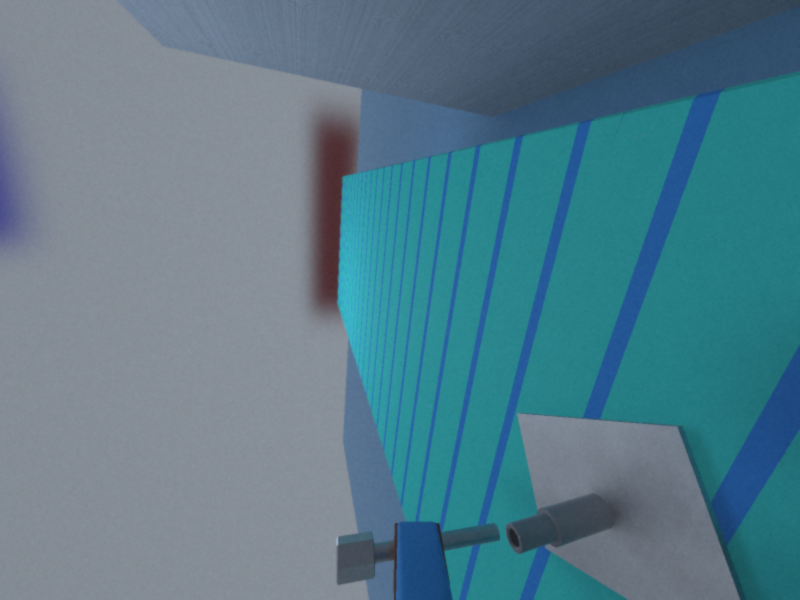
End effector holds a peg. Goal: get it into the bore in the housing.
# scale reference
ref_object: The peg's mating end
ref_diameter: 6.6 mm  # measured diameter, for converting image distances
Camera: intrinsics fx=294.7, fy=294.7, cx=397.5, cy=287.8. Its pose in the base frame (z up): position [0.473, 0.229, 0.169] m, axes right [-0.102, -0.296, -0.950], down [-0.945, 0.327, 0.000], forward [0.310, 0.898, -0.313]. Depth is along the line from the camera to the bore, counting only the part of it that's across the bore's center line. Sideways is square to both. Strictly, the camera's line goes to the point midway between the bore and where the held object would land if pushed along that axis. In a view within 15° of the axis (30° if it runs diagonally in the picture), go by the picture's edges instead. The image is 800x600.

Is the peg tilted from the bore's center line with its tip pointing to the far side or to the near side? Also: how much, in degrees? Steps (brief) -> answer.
Tip at [496, 531]
50 mm back along its center line: [391, 550]
If it were straight, that would be at [394, 562]
The difference has a component of 2.3 px to the far side
At about 0.54 px/mm, that's 2.3 / 0.54 = 4.3 mm
Its back end leans asin(4.3 / 50) = 5° that way, so its tip points to the near side
Answer: Near side, 5°
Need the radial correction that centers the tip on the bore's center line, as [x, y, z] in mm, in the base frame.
[-4.6, 0.4, 0.0]
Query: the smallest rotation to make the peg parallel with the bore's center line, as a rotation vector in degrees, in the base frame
[7, -2, 0]
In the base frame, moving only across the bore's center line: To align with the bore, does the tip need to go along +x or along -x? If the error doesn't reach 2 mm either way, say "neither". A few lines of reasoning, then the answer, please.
Move toward the bottom of the picture ≈ 4.0 mm, along [-0.90, -0.44, 0.00]
Move to the far side ≈ 2.3 mm, along [-0.44, 0.90, 0.00]
x: 4.0 × -0.9 + 2.3 × -0.44 = -4.6 mm
Answer: -x
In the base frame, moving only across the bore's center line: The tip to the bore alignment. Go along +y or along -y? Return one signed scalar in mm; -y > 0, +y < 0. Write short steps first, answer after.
Move toward the bottom of the picture ≈ 4.0 mm, along [-0.90, -0.44, 0.00]
Move to the far side ≈ 2.3 mm, along [-0.44, 0.90, 0.00]
y: 4.0 × -0.44 + 2.3 × 0.9 = 0.3 mm
Answer: -0.3
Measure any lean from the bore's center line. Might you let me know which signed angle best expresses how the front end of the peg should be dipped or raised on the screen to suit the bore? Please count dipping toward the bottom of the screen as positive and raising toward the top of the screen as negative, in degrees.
-5°
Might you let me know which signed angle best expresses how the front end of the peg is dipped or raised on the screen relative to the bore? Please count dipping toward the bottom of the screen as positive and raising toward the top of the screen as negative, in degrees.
+5°
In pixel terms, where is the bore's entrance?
[513, 538]
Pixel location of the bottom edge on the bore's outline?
[516, 548]
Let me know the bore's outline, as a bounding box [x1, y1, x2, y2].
[508, 529, 518, 548]
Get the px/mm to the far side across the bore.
1.1
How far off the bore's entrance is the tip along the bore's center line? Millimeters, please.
8.6 mm
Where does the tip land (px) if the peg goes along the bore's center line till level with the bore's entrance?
[511, 527]
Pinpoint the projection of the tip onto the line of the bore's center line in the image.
[497, 543]
